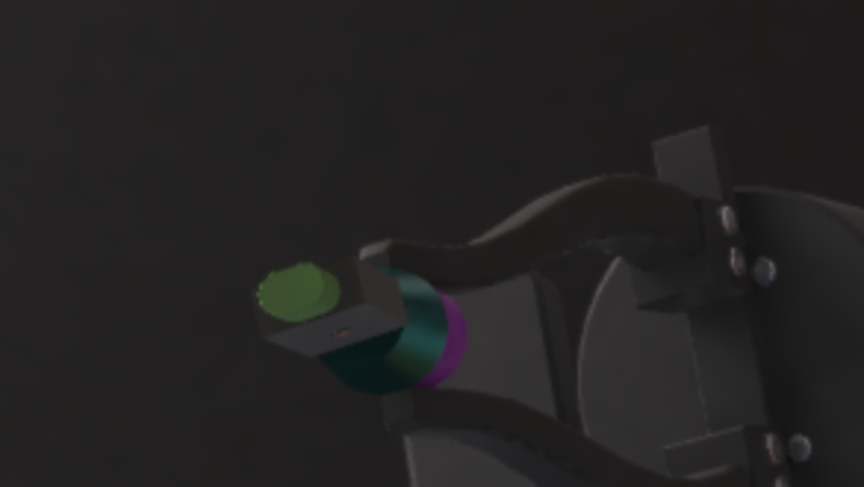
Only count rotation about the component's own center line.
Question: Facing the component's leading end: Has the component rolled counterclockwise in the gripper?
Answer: yes

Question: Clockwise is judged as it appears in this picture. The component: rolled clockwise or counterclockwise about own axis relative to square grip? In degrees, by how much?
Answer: 5.5° counterclockwise

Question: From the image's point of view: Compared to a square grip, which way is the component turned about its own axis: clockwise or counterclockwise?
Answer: counterclockwise
